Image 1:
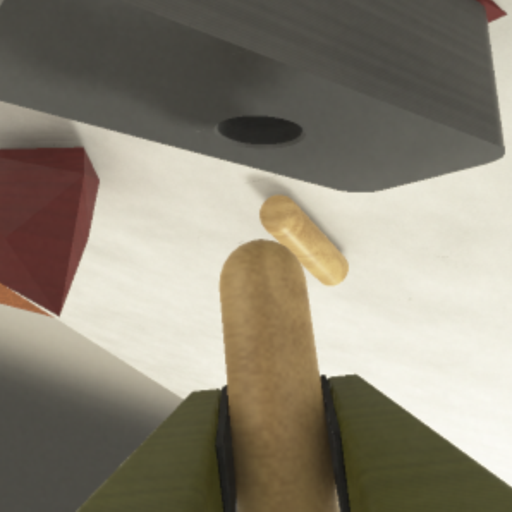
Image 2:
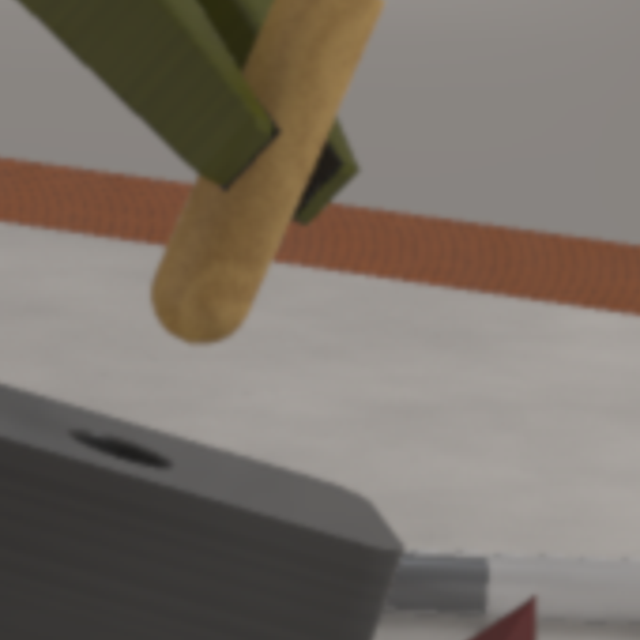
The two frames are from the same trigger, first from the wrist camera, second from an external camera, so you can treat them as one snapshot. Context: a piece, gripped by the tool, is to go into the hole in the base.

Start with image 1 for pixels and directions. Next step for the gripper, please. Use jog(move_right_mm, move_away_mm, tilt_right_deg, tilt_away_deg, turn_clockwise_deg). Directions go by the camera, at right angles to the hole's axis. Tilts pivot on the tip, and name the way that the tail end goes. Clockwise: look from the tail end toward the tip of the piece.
jog(-0.5, -4.6, -9, 1, 0)
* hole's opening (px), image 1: [259, 133]
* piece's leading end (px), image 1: [257, 241]
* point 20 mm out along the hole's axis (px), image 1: [255, 235]
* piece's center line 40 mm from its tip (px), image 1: [285, 488]
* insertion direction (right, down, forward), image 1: [0.05, -0.91, 0.41]
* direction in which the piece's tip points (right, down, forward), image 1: [-0.10, -0.90, 0.42]
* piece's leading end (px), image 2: [181, 340]
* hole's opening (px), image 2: [121, 448]
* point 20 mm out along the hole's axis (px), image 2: [160, 330]
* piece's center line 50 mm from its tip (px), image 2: [309, 48]
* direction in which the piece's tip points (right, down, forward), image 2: [-0.40, 0.91, 0.05]
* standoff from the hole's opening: 20 mm
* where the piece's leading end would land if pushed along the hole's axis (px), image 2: [141, 459]
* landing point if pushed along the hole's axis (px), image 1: [261, 141]
